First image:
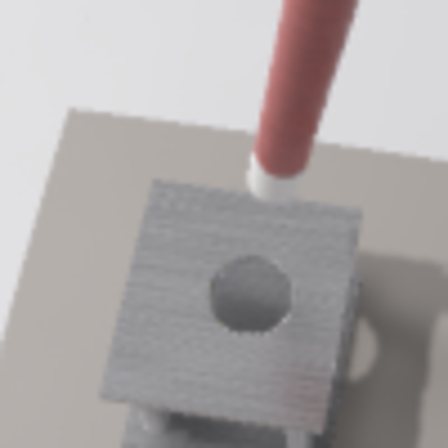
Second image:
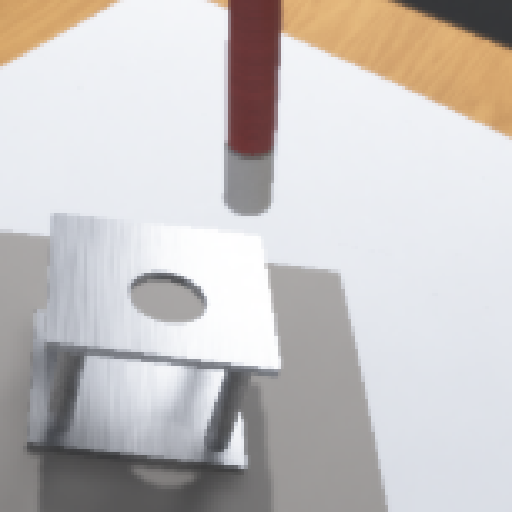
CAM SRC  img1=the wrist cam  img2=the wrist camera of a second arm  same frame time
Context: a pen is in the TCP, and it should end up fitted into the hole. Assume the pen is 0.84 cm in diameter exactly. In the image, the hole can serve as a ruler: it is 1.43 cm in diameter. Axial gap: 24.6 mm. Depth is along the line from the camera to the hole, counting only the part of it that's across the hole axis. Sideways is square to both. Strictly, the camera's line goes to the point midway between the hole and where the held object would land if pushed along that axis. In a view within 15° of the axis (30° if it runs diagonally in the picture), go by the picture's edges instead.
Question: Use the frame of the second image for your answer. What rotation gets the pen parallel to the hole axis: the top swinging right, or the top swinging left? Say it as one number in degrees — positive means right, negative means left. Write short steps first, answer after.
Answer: Lower end at (247, 203)
30 mm back along its center line: (253, 61)
If it were straight, that would be at (285, 47)
The difference has a component of 28.2 px left
At about 6.43 px/mm, that's 28.2 / 6.43 = 4.4 mm
Its top leans asin(4.4 / 30) = 8° that way, so its lower end points right
Answer: 8
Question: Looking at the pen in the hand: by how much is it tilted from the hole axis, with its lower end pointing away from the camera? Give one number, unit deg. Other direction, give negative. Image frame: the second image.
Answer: 11
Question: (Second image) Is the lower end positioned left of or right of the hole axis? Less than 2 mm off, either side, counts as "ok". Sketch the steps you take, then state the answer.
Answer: Lower end at (247, 203), hole at (168, 297)
Gap along the axis ≈ 24.6 mm
Pushed straight in, it lands at (217, 314)
Its miss has a component of 52.3 px right
Scale that way ≈ 5.5 px/mm
Offset = 52.3 / 5.5 = 9.5 mm
Answer: right
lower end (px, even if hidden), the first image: (274, 180)
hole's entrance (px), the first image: (252, 295)
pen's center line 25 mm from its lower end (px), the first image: (288, 127)
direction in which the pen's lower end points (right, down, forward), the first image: [-0.23, 0.16, 0.96]
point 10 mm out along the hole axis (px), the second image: (178, 253)
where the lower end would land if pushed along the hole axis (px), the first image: (280, 251)
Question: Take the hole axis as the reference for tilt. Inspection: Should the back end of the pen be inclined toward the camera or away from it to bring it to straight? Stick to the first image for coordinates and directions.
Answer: The back end should be inclined 13° away from the camera.
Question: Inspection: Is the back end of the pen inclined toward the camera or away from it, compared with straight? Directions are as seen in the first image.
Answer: The back end is inclined 13° toward the camera.
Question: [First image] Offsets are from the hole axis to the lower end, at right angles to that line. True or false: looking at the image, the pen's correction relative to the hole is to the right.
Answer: False
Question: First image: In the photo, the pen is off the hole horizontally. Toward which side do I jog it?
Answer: The left side
